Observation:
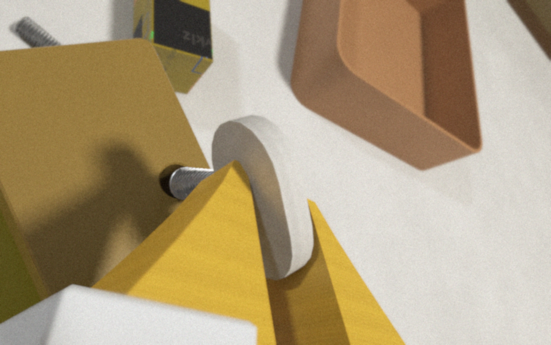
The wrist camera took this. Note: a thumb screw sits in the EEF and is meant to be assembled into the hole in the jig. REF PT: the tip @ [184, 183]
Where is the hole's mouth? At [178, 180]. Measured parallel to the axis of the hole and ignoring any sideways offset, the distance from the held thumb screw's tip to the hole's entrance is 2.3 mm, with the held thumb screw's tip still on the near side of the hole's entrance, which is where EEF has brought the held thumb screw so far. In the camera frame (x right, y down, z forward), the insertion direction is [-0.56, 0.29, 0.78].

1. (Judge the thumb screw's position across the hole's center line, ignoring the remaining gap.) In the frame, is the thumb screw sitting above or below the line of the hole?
Below
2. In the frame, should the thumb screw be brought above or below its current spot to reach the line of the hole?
Above
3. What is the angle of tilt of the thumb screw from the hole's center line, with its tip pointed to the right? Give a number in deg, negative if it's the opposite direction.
-6
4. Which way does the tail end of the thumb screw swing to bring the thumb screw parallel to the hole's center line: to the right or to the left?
left
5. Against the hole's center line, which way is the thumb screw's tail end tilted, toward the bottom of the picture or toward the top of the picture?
down
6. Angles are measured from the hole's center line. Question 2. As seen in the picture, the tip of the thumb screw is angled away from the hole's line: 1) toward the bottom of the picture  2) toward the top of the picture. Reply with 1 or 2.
2
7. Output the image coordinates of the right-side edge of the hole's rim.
[195, 184]
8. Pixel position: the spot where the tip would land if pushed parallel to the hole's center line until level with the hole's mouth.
[181, 185]
